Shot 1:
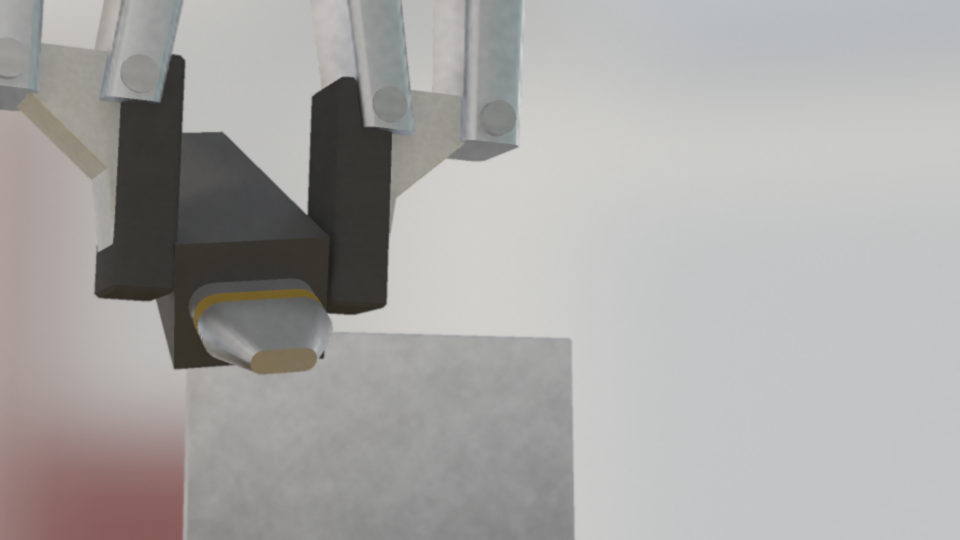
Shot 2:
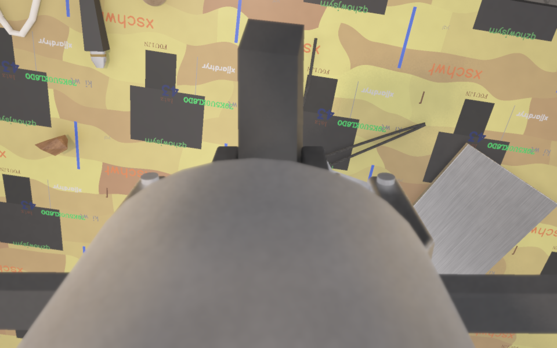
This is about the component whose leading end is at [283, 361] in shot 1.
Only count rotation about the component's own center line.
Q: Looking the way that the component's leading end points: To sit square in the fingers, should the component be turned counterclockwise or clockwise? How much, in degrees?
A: Counterclockwise, 8°
